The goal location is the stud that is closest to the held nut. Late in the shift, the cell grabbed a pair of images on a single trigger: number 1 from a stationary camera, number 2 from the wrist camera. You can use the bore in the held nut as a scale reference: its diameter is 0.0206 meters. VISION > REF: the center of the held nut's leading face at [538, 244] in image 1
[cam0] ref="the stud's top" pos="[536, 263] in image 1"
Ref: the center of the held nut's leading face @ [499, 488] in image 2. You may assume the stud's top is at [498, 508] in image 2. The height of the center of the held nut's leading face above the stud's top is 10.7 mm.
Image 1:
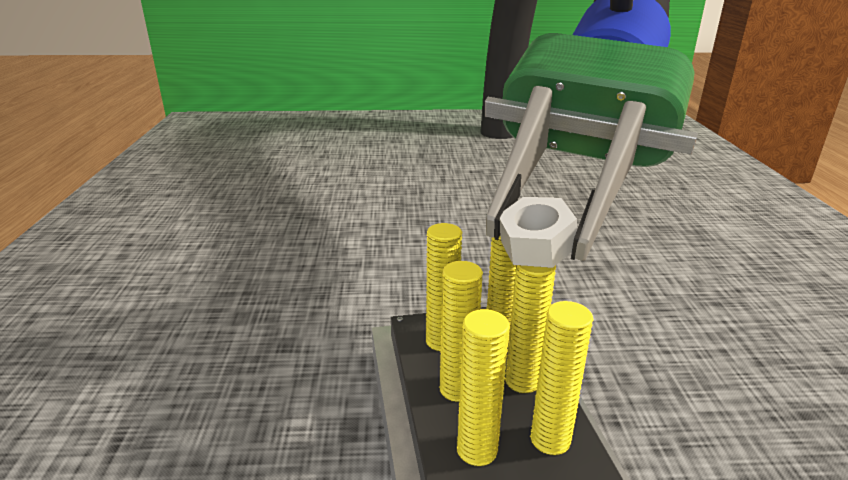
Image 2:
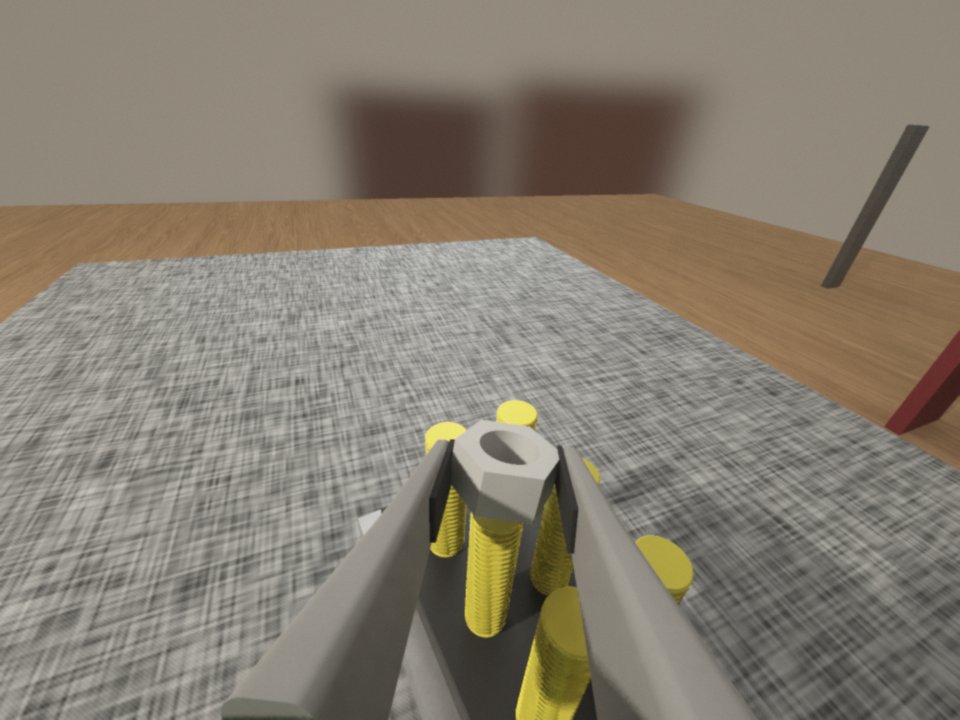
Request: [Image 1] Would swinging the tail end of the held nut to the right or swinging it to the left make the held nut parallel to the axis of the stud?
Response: Right
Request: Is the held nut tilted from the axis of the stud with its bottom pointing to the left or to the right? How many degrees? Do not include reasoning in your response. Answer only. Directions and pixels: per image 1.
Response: 9 degrees right
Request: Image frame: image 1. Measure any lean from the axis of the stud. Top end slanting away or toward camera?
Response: toward
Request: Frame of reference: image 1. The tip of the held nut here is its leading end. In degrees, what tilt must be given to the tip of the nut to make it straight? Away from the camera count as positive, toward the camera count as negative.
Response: -12°
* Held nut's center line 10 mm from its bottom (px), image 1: [537, 228]
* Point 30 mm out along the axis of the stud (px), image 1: [542, 208]
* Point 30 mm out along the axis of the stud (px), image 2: [505, 448]
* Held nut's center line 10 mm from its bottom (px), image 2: [505, 464]
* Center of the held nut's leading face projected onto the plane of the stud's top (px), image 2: [497, 507]
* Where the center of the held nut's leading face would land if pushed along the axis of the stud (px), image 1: [536, 263]
